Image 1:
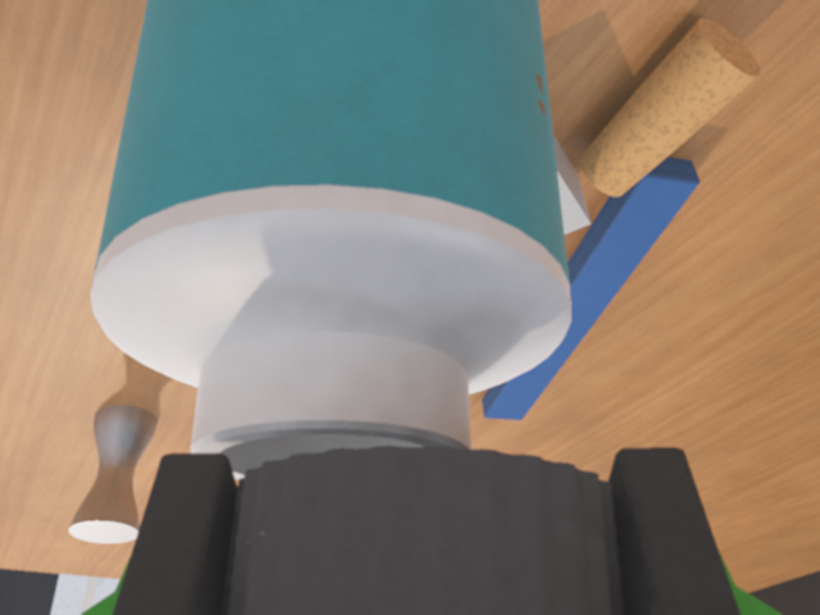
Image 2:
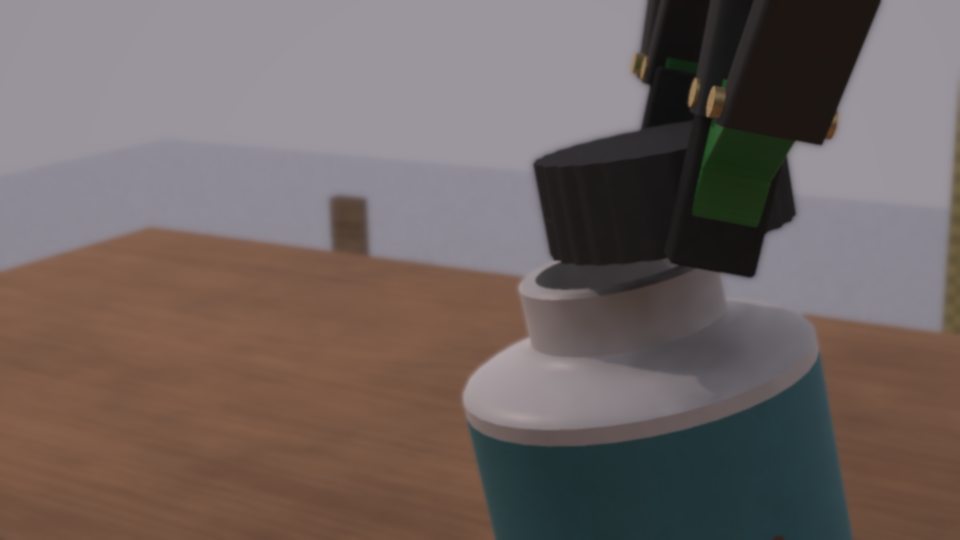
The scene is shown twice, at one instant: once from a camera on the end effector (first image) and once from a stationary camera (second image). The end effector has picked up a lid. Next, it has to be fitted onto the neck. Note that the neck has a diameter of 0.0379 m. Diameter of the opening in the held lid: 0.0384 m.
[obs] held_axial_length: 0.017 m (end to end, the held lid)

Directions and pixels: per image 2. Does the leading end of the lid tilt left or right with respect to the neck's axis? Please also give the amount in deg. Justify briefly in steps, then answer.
Leading end at (671, 233)
10 mm back along its center line: (661, 178)
If it were straight, that would be at (660, 179)
The difference has a component of 1.4 px right
At about 5.71 px/mm, that's 1.4 / 5.71 = 0.2 mm
Its tail end leans asin(0.2 / 10) = 1° that way, so its leading end points left
=> Left, 1 degree

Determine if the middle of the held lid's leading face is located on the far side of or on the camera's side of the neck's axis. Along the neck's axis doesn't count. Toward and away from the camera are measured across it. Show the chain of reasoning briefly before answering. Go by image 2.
Image 2: leading end at (671, 233), neck at (615, 263)
Image 1: leading end at (424, 494), neck at (333, 463)
Let g be the gap along the axis, d the offset away from image 2's camera, and s the offset to the right in image 2
s ≈ 11.1 mm
In image 2 it looks 3.3 mm out along the axis: 0.97 g + 0.23 d - 0.01 s = 3.3
In image 1 it looks 11.1 mm across the axis (right is positive): -1.0 d - 0.03 s = 11.1
Solving: g = 6.2 mm, d = -11.4 mm
=> Camera's side

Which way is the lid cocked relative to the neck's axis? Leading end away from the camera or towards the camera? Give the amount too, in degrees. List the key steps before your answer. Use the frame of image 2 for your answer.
Leading end at (671, 233)
10 mm back along its center line: (661, 178)
If it were straight, that would be at (660, 179)
The difference has a component of 0.4 px away from the camera
At about 1.0 px/mm, that's 0.4 / 1.0 = 0.4 mm
Its tail end leans asin(0.4 / 10) = 2° that way, so its leading end points towards the camera
=> Towards, 2 degrees
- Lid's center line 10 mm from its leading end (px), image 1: (422, 583)
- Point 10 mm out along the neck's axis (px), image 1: (330, 539)
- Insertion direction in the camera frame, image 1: [-0.01, -0.91, 0.42]
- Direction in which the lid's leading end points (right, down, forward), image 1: [0.03, -0.90, 0.44]
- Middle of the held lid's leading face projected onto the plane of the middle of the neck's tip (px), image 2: (677, 266)
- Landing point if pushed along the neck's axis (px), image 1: (423, 444)
